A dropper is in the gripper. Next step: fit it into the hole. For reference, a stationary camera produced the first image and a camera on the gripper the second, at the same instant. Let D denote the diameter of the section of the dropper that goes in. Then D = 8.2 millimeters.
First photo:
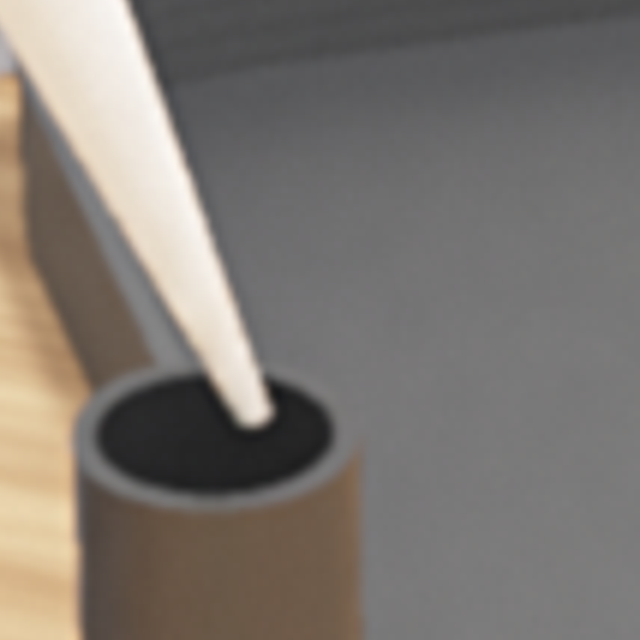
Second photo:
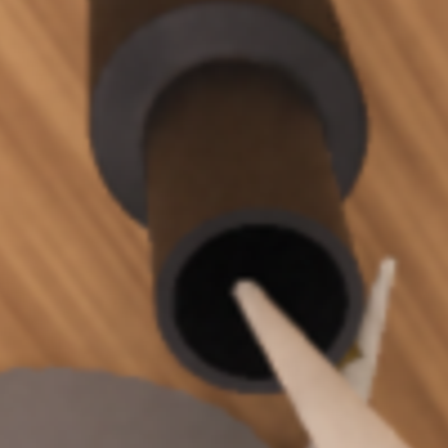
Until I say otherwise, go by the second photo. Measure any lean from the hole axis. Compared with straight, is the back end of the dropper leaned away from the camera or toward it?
Away from the camera

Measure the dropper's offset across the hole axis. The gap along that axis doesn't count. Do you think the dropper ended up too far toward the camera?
Yes

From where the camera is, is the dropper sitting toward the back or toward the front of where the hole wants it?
front

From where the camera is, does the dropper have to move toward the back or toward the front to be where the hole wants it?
back

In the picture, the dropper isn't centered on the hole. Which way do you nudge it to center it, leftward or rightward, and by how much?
Rightward, 1.1 mm

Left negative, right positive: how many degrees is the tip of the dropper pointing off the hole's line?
-17°

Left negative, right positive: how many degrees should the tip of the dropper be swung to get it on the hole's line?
17°
